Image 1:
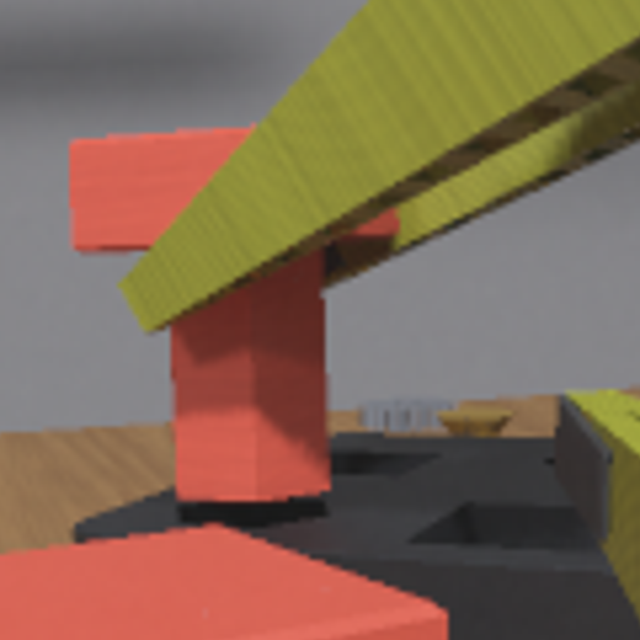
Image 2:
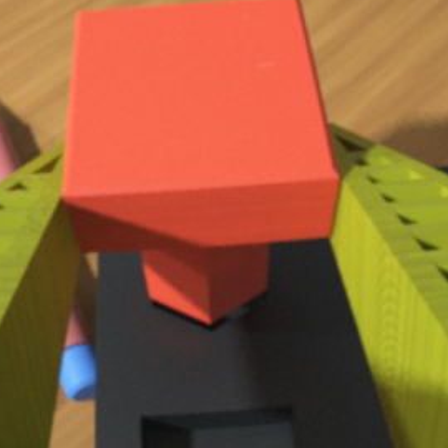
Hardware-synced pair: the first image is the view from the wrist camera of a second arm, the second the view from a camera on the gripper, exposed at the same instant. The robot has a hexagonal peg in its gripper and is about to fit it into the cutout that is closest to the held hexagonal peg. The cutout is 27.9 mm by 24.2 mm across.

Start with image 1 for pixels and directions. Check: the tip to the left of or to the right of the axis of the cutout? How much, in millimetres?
0.1 mm left
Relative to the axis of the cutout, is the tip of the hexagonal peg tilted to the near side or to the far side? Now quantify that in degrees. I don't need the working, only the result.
0 degrees
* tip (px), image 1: (251, 486)
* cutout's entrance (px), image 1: (252, 510)
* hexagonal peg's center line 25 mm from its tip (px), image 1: (245, 331)
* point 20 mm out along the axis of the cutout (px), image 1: (248, 387)
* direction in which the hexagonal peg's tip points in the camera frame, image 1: [0.04, 1.00, 0.07]
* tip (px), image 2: (206, 264)
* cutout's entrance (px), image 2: (207, 273)
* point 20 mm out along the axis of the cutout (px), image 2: (204, 224)
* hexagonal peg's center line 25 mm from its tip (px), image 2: (201, 198)
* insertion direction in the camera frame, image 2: [0.06, 0.69, 0.73]
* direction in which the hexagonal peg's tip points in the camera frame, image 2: [0.06, 0.69, 0.72]
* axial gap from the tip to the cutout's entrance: 4.0 mm
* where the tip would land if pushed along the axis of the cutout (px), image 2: (207, 273)
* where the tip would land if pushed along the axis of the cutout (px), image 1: (252, 510)
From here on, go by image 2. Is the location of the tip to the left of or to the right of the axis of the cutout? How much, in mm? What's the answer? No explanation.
0.1 mm left
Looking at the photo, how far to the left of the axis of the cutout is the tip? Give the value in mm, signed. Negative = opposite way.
0.1
